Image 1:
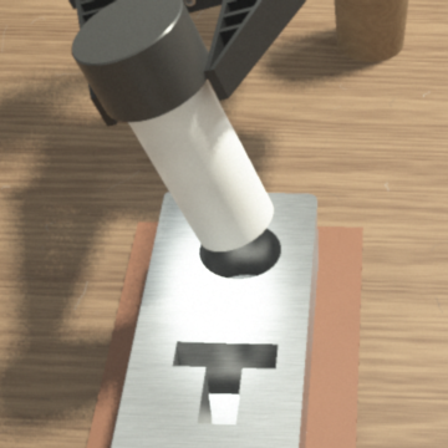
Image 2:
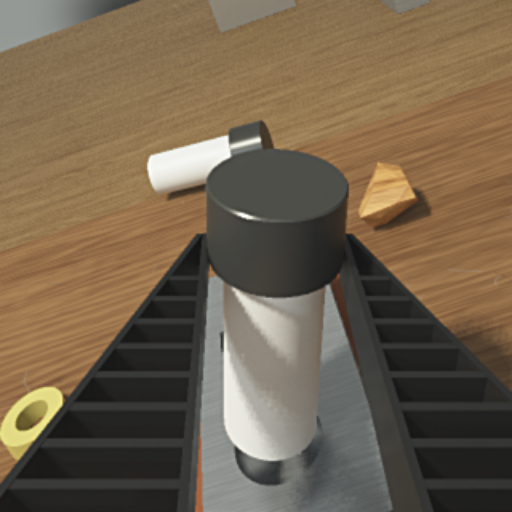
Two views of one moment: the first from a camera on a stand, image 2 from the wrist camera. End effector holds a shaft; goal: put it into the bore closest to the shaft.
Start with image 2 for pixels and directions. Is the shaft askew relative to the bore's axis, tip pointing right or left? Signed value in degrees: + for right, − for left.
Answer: -19

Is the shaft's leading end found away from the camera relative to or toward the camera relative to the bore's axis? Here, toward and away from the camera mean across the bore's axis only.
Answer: toward

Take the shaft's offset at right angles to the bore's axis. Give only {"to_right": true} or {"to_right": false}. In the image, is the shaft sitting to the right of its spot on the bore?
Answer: {"to_right": true}

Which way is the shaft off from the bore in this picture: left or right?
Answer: right
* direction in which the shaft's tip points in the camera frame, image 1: [0.34, 0.67, 0.66]
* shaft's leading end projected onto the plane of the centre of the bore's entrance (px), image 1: [237, 246]
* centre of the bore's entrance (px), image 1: [240, 250]
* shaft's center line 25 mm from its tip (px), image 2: [272, 355]
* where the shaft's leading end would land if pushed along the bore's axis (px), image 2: [282, 443]
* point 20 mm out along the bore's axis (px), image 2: [258, 396]
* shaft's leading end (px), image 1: [235, 222]
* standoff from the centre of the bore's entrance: 12.1 mm
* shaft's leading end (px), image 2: [270, 417]
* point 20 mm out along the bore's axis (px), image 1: [236, 209]
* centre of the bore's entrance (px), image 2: [277, 439]
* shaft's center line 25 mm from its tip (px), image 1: [206, 169]

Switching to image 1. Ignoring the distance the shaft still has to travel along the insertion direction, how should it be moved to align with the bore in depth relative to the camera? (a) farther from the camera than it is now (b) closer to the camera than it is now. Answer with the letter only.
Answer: b
